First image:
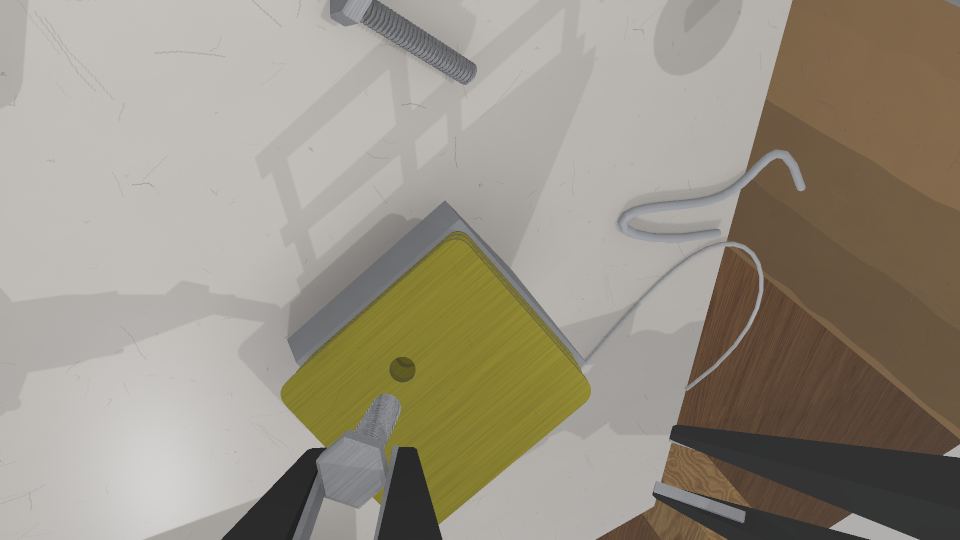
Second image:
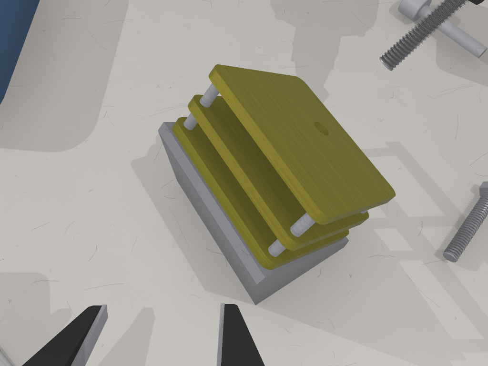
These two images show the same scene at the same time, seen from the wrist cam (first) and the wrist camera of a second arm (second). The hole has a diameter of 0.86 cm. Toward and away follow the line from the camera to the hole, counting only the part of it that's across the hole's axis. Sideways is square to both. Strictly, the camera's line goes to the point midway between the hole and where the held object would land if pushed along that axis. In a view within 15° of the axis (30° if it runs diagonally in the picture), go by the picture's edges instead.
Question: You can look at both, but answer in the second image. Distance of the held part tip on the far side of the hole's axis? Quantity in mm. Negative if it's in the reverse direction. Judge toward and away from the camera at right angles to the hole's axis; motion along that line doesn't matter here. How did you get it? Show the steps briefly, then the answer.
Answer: The second image: tip at (385, 64), hole at (321, 128)
The first image: tip at (386, 407), hole at (402, 369)
Let g be the gap along the axis, d the offset away from the second image's camera, and s the offset to the right in the second image
s ≈ 0.8 mm
In the second image it looks 37.1 mm out along the axis: 0.93 g + 0.36 d = 37.1
In the first image it looks -0.4 mm across the axis (right is positive): -0.99 d + 0.13 s = -0.4
Solving: g = 39.7 mm, d = 0.5 mm
Final answer: 0.5

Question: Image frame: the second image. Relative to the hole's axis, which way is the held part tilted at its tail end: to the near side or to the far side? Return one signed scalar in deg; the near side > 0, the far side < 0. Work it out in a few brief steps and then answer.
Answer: If it were straight, the held part would be seen about 79° from end-on
It's seen about 82° from end-on
Its tail end leans 82 - 79 = 3° to the far side, so its tip points to the near side
Final answer: -3

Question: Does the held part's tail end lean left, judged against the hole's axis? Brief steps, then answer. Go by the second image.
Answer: Tip at (385, 64)
30 mm back along its center line: (446, 9)
If it were straight, that would be at (442, 5)
The difference has a component of 5.8 px right
At about 2.6 px/mm, that's 5.8 / 2.6 = 2.2 mm
Its tail end leans asin(2.2 / 30) = 4° that way, so its tip points left
Final answer: no
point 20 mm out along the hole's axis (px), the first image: (395, 388)
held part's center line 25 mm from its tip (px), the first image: (371, 434)
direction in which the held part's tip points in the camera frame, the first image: [0.00, -0.04, 1.00]
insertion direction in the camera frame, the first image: [-0.01, -0.13, 0.99]
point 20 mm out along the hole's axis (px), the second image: (351, 97)
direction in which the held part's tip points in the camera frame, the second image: [-0.64, 0.59, 0.50]
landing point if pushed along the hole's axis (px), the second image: (323, 129)
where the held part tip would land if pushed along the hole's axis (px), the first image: (402, 366)
